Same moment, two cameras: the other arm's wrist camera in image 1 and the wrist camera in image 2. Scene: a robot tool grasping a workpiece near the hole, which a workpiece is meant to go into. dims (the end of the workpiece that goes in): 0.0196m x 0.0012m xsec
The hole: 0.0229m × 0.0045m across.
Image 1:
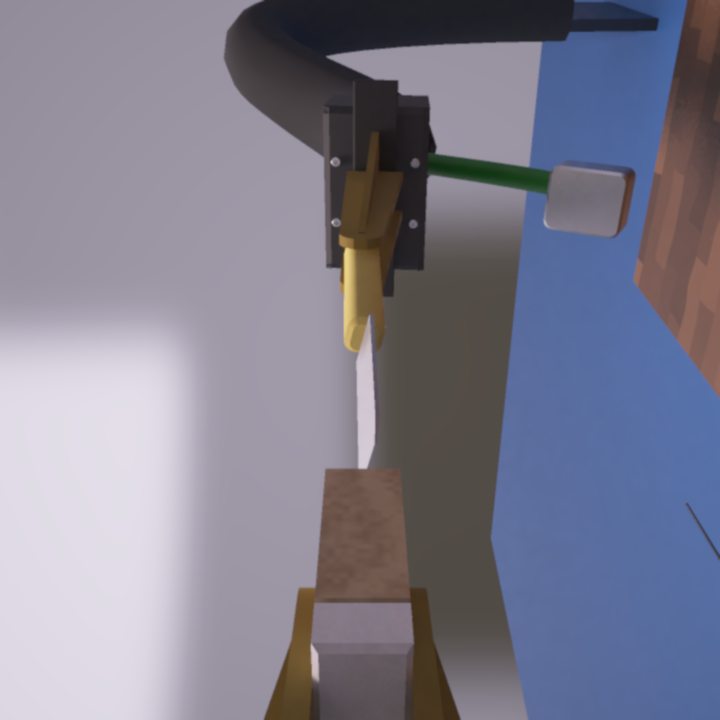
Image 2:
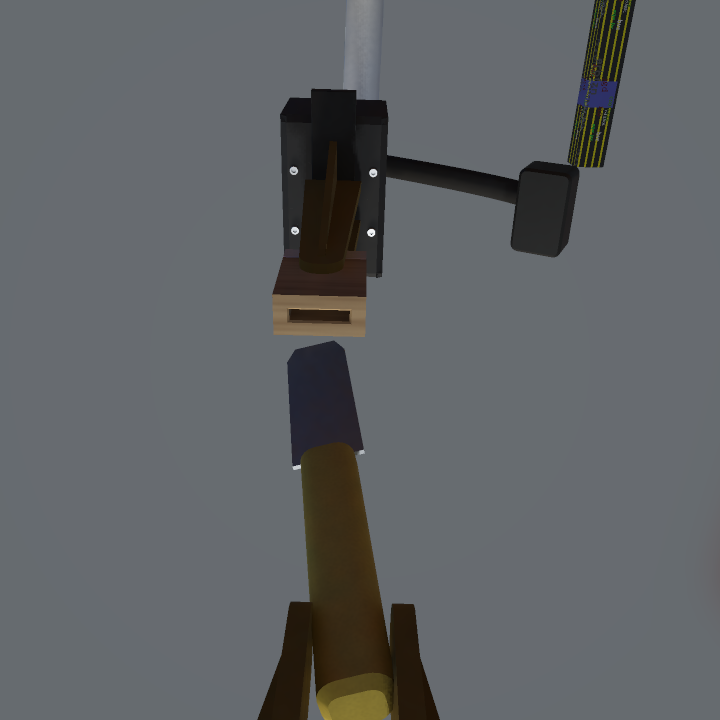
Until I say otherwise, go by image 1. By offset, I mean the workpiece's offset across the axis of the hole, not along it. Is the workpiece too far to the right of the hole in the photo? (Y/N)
Y
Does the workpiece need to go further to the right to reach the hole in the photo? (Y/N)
N
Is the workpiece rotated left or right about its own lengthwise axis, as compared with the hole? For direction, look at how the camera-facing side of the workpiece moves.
right
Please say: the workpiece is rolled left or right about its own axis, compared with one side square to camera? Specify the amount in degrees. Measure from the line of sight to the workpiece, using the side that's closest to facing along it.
right, 15°
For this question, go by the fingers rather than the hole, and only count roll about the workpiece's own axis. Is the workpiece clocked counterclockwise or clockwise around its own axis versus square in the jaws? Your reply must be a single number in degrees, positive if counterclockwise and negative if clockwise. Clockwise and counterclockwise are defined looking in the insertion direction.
13
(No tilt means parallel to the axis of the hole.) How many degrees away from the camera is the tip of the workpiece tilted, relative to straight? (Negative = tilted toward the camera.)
7°
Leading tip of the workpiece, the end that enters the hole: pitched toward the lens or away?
Away
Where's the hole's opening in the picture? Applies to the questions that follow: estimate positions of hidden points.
(362, 531)
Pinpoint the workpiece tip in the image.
(369, 463)
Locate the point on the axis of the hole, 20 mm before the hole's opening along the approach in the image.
(362, 480)
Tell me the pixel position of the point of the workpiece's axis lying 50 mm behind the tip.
(365, 361)
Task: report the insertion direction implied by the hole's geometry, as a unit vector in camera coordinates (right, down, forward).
[0.01, 0.44, -0.90]
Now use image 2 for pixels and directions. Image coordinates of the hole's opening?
(319, 316)
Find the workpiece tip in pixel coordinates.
(314, 345)
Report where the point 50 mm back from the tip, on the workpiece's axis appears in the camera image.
(325, 429)
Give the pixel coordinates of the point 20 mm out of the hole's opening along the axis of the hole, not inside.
(316, 340)
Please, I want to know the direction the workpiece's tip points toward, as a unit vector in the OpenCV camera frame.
[-0.12, -0.49, 0.86]
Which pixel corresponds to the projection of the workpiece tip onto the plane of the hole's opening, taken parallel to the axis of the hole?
(319, 311)
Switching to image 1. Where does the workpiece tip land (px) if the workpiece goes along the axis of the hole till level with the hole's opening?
(370, 530)
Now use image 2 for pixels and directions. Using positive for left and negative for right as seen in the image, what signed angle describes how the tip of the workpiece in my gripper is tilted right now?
7°
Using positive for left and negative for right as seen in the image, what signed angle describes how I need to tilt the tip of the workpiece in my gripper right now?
-7°
